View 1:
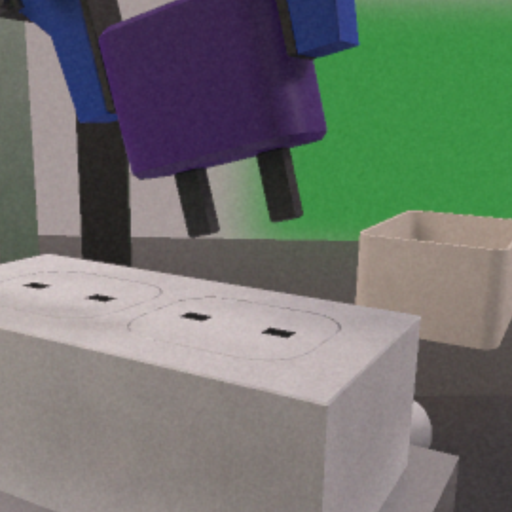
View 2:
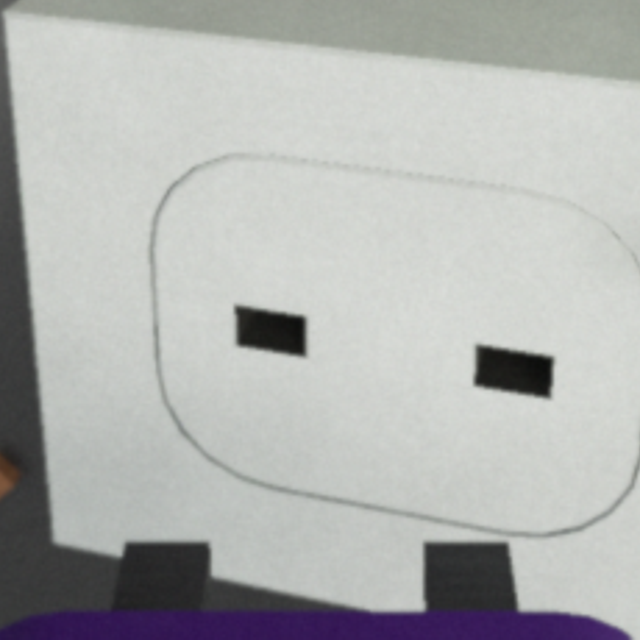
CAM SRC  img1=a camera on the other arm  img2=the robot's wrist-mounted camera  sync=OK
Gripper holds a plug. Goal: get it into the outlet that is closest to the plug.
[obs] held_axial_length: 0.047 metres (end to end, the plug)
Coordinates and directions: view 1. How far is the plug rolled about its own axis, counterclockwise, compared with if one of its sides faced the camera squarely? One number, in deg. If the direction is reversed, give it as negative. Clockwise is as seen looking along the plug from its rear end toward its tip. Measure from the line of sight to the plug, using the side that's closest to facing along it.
-31
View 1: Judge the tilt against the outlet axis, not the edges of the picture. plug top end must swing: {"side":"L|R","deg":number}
{"side":"R","deg":14}
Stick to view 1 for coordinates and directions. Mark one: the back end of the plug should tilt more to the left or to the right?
right
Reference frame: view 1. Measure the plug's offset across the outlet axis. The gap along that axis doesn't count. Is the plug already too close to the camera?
No
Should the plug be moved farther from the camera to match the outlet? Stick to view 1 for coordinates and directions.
No
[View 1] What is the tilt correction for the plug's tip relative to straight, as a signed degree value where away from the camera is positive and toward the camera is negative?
+7°
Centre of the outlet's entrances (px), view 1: (236, 324)
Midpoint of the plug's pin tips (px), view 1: (244, 227)
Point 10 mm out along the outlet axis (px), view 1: (236, 282)
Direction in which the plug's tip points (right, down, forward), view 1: [0.21, 0.97, 0.15]
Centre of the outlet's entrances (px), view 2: (389, 351)
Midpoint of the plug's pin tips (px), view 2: (317, 557)
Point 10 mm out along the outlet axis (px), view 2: (361, 423)
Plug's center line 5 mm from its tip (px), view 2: (315, 609)
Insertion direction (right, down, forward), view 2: [0.26, -0.35, 0.90]
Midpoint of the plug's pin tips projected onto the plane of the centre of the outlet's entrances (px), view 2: (386, 376)
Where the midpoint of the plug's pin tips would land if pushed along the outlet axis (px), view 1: (243, 321)
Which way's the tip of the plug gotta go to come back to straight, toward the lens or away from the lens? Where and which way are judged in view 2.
Toward
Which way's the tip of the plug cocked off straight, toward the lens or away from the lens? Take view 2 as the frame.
Away
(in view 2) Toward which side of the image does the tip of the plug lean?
Left
